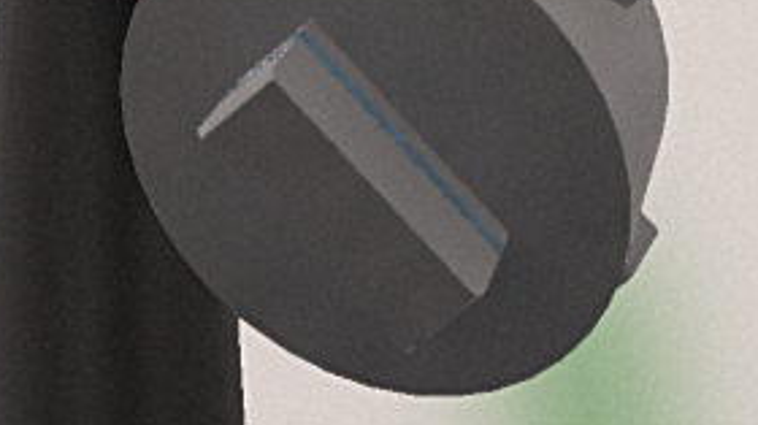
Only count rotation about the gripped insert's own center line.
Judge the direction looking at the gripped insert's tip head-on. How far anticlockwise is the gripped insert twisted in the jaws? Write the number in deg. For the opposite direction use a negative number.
-6

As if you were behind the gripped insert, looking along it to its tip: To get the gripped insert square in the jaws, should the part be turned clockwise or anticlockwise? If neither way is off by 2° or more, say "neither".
clockwise

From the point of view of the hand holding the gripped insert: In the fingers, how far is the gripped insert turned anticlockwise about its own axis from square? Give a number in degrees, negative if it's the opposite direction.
+6

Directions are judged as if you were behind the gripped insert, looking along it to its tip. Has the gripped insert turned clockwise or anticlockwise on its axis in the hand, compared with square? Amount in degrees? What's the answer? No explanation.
6° anticlockwise
